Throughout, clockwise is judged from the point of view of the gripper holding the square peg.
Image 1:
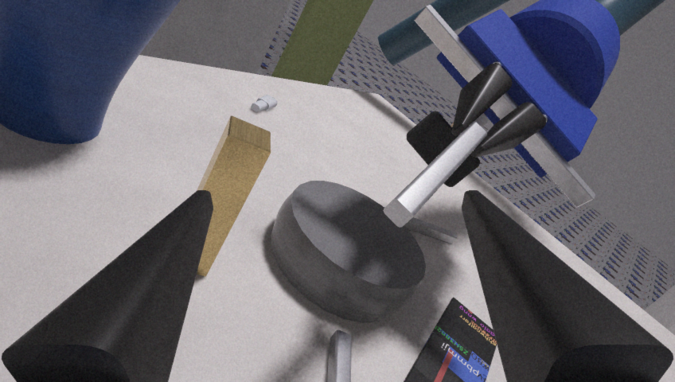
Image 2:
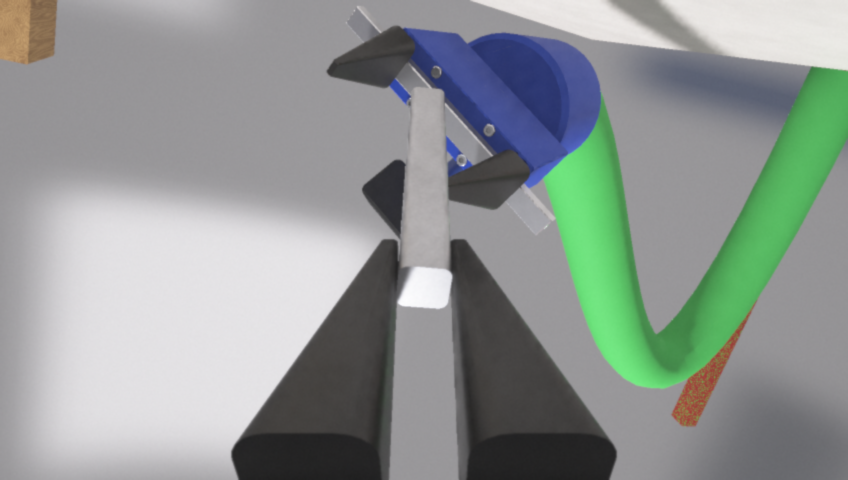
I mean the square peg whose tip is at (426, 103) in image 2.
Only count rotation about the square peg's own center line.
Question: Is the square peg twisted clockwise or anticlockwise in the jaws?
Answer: clockwise

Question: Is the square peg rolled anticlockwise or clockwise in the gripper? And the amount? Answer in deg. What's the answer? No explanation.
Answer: clockwise, 6 degrees
